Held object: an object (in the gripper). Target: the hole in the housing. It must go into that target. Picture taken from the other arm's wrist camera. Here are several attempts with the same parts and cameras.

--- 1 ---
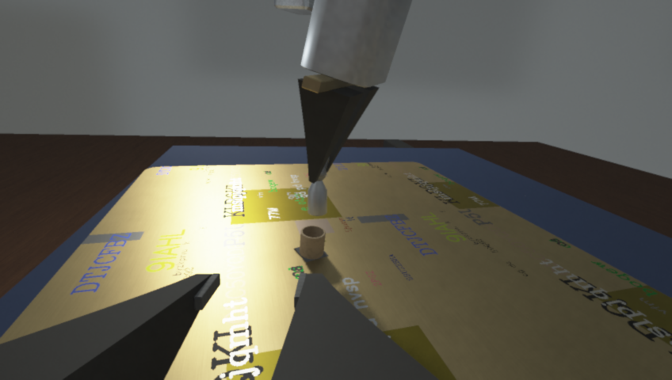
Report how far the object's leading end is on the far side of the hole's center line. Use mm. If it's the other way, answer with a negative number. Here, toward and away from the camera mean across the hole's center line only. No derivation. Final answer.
7

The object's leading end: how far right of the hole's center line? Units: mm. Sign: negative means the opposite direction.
2
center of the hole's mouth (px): (313, 231)
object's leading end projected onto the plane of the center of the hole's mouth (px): (316, 227)
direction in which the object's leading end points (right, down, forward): [-0.02, 0.95, 0.30]

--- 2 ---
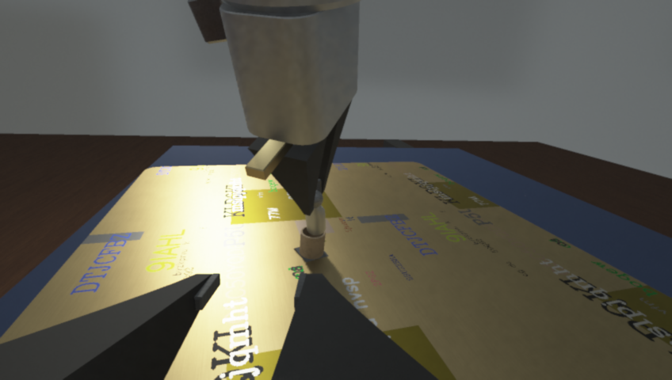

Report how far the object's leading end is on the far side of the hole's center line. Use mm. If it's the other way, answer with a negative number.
1

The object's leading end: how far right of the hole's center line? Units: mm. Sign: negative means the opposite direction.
2
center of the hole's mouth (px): (313, 231)
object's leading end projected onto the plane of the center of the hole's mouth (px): (316, 231)
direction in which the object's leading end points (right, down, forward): [0.02, 0.73, 0.69]

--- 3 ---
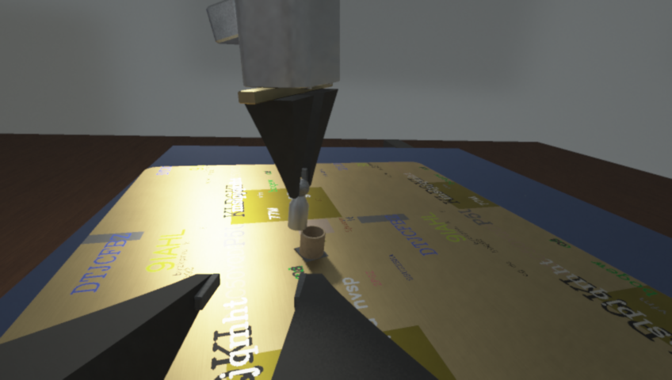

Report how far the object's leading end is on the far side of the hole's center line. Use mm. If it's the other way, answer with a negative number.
0

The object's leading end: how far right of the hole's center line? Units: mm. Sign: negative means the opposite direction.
-12
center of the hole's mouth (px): (313, 231)
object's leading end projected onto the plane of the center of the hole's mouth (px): (297, 230)
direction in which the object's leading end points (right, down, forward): [-0.12, 0.93, 0.36]

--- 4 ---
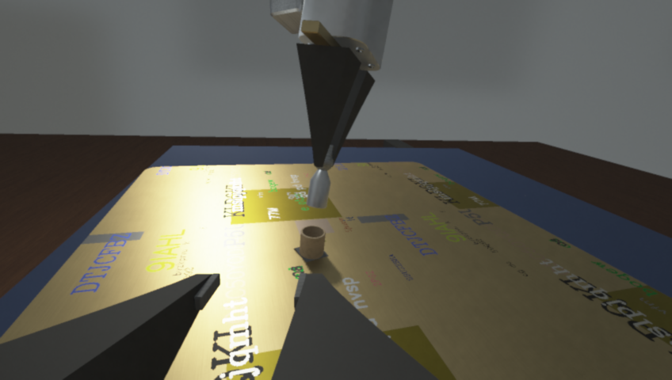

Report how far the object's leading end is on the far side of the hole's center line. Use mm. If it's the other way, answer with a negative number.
-10

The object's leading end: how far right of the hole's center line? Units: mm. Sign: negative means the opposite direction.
1
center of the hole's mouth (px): (313, 231)
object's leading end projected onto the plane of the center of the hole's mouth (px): (313, 238)
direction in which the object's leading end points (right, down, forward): [-0.17, 0.98, 0.13]

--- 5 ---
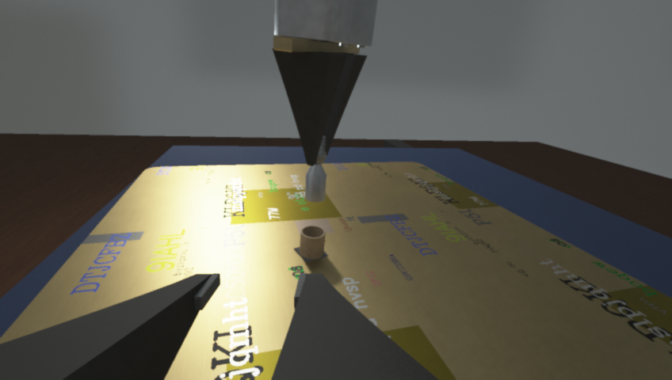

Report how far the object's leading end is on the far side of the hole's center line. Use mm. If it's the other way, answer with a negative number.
-5

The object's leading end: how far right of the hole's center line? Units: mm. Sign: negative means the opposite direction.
-1
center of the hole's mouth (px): (313, 231)
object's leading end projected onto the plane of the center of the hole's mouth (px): (312, 234)
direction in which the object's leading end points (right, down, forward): [-0.06, 0.95, 0.31]

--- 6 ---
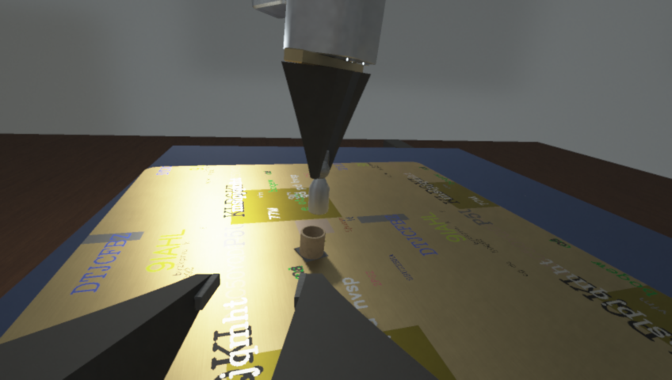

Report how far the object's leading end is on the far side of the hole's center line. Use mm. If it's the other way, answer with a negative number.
-5

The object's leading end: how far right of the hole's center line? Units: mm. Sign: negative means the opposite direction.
2
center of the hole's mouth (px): (313, 231)
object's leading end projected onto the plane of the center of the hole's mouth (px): (315, 235)
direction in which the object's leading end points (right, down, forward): [-0.07, 0.91, 0.40]

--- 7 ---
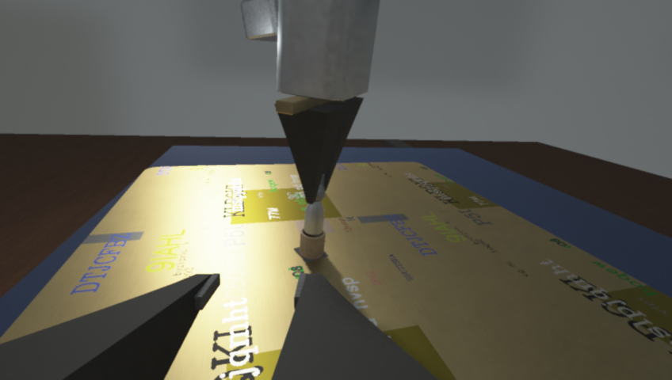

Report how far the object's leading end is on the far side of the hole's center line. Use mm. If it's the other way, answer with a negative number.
0

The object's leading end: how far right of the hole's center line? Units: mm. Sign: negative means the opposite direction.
0
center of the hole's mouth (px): (313, 231)
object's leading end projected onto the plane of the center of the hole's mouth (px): (313, 231)
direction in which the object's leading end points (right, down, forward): [-0.10, 0.91, 0.41]
